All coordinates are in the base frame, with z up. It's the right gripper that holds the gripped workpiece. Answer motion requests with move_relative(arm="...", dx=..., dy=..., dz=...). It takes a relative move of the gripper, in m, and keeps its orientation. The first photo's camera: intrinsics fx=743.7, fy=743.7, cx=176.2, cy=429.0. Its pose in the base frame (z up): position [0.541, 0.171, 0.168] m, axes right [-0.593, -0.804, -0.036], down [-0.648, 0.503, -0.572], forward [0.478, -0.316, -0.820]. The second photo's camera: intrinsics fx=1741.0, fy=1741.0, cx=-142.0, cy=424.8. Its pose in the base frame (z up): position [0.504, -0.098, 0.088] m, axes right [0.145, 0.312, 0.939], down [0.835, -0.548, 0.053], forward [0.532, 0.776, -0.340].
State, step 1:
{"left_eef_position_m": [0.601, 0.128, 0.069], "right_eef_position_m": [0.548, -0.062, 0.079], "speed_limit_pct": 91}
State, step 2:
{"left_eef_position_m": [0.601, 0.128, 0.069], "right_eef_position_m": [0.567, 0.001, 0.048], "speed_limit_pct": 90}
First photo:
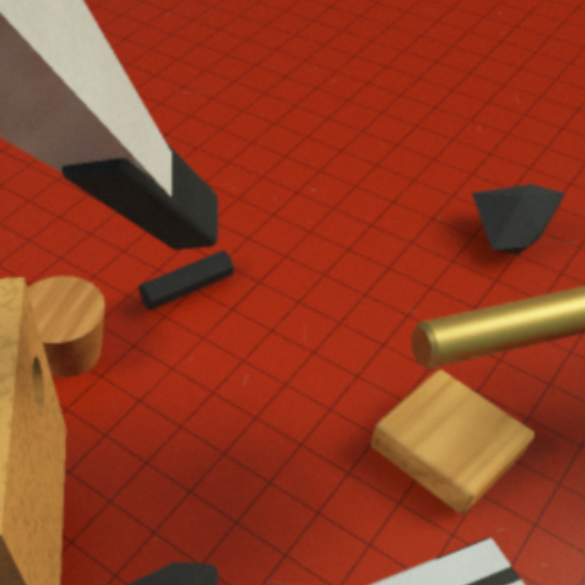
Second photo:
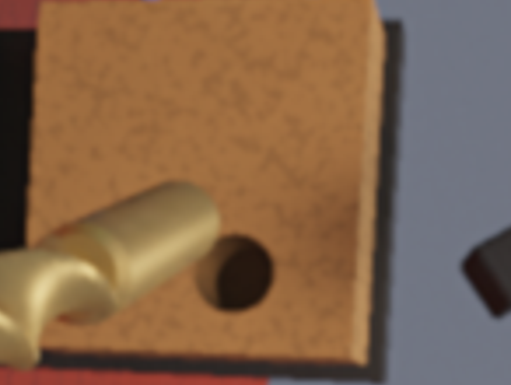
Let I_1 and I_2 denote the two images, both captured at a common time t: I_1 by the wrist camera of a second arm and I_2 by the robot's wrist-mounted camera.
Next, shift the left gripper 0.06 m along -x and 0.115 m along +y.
move_relative(arm="left", dx=-0.060, dy=0.115, dz=0.000)
